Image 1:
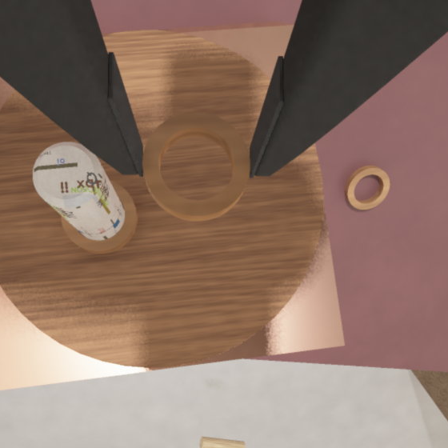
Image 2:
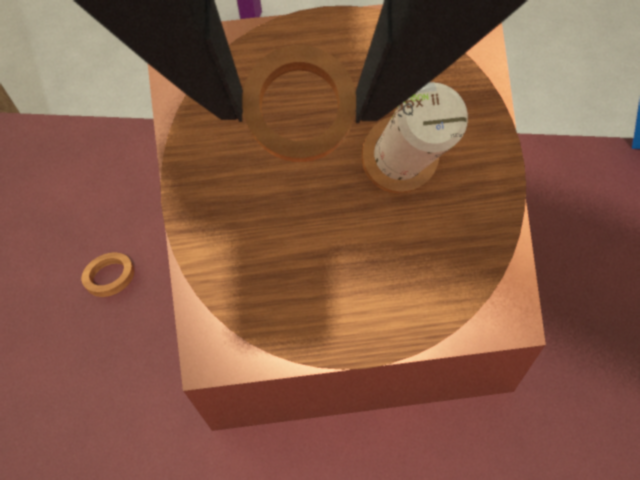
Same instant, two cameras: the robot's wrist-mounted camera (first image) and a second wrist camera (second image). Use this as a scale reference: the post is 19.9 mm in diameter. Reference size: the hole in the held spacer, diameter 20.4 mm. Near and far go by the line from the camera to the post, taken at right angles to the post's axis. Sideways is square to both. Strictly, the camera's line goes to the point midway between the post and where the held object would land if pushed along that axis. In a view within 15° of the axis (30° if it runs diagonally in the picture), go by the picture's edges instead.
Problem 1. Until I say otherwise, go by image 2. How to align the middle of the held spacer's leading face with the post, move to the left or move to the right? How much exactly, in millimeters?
34.6 mm right

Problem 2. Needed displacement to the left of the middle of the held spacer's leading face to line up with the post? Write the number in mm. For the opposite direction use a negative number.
-34.6
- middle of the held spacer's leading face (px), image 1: [196, 171]
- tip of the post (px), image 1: [65, 172]
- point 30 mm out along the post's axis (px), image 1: [27, 122]
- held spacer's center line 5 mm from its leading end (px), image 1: [196, 164]
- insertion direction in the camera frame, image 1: [-0.07, 0.09, 0.99]
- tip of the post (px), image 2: [434, 115]
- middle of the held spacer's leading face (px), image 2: [299, 108]
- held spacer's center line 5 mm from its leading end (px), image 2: [299, 102]
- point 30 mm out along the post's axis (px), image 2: [473, 71]
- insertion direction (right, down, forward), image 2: [-0.02, 0.04, 1.00]
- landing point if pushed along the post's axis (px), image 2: [300, 113]
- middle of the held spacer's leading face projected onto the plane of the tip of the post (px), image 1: [196, 176]

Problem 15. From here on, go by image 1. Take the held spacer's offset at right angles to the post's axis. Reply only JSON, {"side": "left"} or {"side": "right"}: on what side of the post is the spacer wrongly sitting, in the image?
{"side": "right"}

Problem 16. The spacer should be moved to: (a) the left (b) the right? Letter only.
a
